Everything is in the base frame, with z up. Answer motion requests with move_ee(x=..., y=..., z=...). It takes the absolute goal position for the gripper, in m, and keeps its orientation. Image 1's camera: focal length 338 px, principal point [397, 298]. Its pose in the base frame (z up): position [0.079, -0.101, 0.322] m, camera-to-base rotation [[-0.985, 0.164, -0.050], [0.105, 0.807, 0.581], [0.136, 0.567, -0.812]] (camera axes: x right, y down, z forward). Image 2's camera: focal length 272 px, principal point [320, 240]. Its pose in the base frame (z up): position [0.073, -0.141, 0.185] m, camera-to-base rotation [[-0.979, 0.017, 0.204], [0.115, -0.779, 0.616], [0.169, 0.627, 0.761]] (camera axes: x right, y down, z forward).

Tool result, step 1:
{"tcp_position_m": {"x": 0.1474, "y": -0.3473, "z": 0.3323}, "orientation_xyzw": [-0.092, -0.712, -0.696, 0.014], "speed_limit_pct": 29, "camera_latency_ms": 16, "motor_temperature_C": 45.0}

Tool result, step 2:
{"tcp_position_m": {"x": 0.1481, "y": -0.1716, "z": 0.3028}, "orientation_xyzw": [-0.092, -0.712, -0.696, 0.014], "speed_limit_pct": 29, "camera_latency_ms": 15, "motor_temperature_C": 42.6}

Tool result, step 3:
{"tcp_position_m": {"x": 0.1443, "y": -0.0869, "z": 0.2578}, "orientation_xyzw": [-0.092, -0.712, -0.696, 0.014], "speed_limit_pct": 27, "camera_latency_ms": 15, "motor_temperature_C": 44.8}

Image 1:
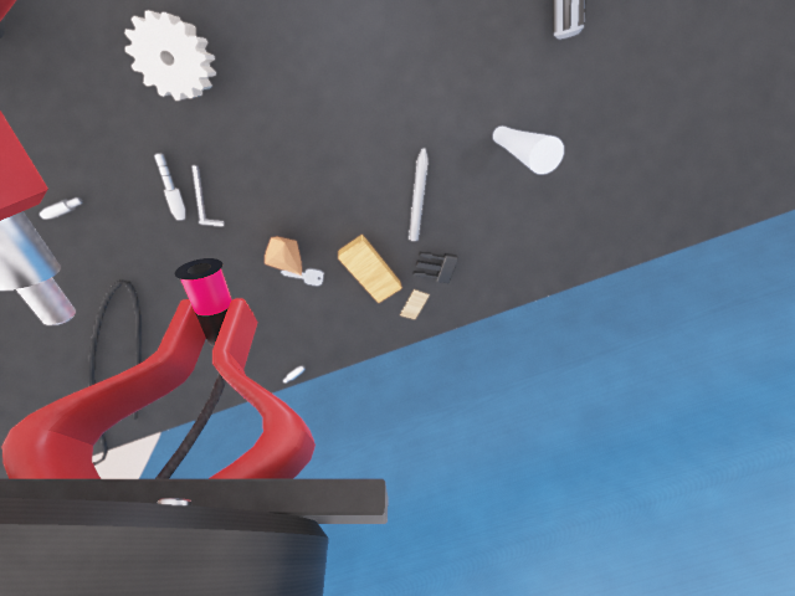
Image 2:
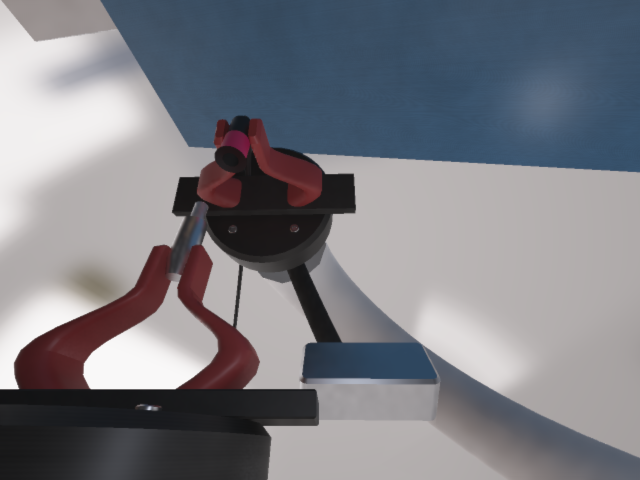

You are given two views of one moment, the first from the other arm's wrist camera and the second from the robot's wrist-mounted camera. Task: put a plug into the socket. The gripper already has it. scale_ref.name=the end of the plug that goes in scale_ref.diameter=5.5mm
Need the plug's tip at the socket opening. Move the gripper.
move_ee(x=0.1229, y=-0.0844, z=0.2387)
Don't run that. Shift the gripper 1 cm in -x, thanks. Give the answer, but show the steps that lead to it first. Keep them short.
Now at {"x": 0.1443, "y": -0.0869, "z": 0.2578}
Move by {"x": -0.0100, "y": 0.0000, "z": 0.0000}
x: 0.1443 - 0.0100 = 0.1343
y: -0.0869 + 0.0000 = -0.0869
z: 0.2578 + 0.0000 = 0.2578
=> move_ee(x=0.1343, y=-0.0869, z=0.2578)
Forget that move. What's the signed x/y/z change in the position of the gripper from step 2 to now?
{"x": -0.0038, "y": 0.0847, "z": -0.0450}
